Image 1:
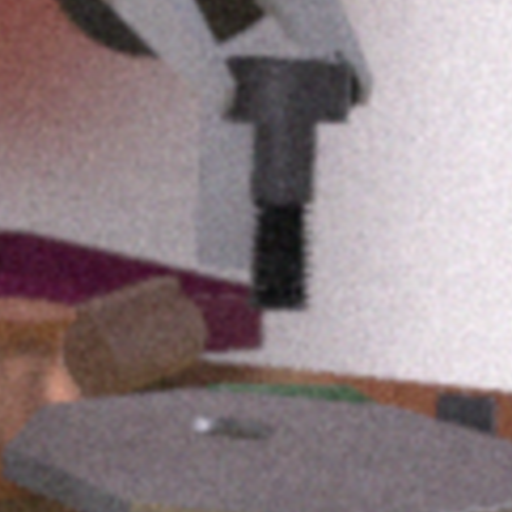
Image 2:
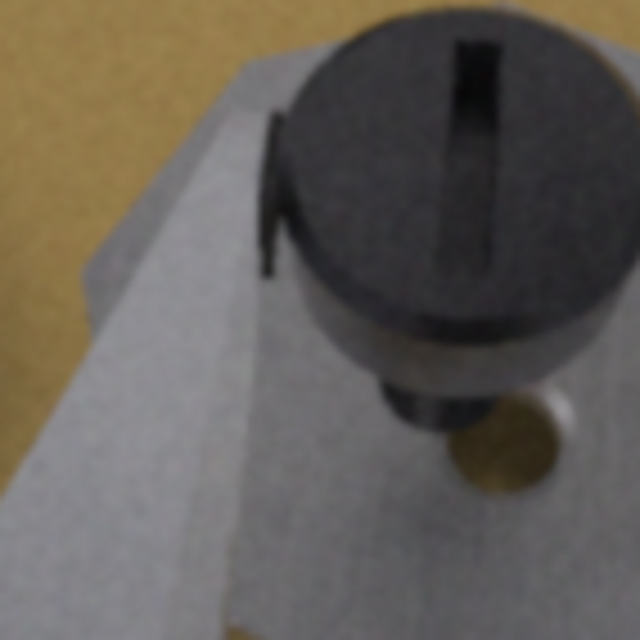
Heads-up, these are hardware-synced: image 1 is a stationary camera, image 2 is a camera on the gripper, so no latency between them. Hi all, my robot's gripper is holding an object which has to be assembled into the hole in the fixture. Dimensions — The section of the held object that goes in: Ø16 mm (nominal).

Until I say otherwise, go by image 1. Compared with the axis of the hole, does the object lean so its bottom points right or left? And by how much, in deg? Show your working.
Bottom at [279, 308]
50 mm back along its center line: [285, 98]
If it were straight, that would be at [292, 99]
The difference has a component of 6.5 px left
At about 4.27 px/mm, that's 6.5 / 4.27 = 1.5 mm
Its top leans asin(1.5 / 50) = 2° that way, so its bottom points right
=> 2° right

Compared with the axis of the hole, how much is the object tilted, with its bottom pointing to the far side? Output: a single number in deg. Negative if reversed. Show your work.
If it were straight, the object would be seen about 80° from end-on
It's seen about 84° from end-on
Its top leans 84 - 80 = 4° to the far side, so its bottom points to the near side
=> -4

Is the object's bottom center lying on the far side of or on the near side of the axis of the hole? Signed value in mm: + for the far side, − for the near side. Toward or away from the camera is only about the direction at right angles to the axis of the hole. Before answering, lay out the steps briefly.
Image 1: bottom at [279, 308], hole at [233, 428]
Image 2: bottom at [442, 376], hole at [505, 435]
Let g be the gap along the axis, d the offset away from image 1's camera, and s the offset to the right in image 1
s ≈ 9.0 mm
In image 1 it looks 29.5 mm out along the axis: 0.98 g + 0.22 d = 29.5
In image 2 it looks 5.3 mm out along the axis: 0.32 g - 0.94 d + 0.11 s = 5.3
Solving: g = 28.9 mm, d = 5.3 mm
=> 5.3
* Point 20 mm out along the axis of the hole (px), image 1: [238, 346]
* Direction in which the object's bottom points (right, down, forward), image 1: [-0.02, 1.00, 0.08]
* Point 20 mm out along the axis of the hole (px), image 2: [519, 390]
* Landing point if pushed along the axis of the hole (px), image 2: [434, 444]
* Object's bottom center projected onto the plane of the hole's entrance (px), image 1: [271, 426]

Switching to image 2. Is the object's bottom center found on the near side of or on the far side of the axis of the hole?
Near side
